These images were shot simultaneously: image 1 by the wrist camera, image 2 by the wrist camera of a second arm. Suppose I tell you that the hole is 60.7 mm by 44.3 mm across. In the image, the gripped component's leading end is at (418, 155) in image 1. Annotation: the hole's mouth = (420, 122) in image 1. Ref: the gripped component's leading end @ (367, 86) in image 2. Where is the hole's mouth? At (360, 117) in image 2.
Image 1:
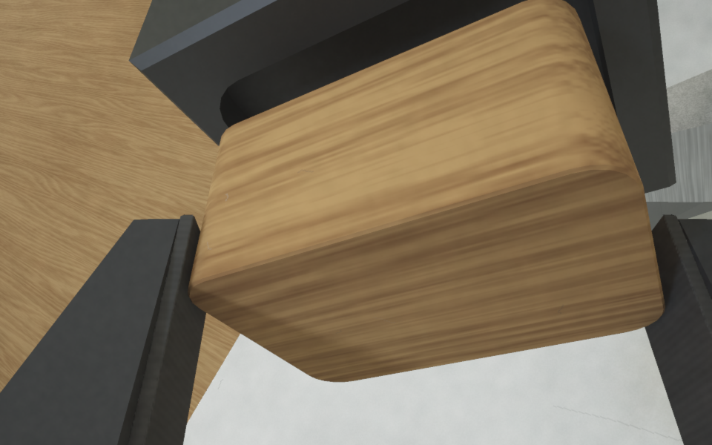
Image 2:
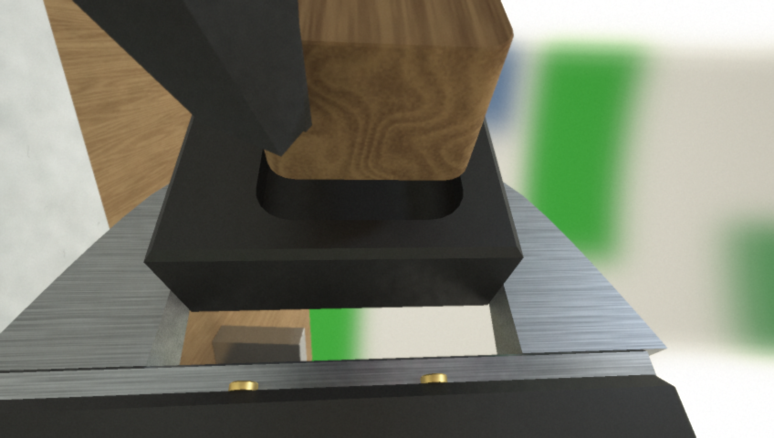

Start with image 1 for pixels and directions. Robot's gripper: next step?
It's lined up and straight, so push it straight in.

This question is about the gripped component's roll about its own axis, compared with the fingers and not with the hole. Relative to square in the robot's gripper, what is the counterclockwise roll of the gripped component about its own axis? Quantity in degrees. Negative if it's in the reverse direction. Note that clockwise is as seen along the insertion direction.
28.2

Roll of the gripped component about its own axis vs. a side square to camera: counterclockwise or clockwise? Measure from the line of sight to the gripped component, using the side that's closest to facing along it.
Counterclockwise
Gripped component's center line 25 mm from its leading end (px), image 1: (427, 290)
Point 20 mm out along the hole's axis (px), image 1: (428, 214)
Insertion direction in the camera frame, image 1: [0.01, -0.81, 0.59]
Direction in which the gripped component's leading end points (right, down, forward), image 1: [0.01, -0.81, 0.59]
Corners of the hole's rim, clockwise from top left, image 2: (280, 42), (434, 47), (469, 219), (250, 220)
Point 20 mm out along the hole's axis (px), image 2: (361, 41)
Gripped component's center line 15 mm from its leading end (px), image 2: (369, 22)
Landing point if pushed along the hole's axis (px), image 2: (366, 116)
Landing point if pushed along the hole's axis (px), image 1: (415, 117)
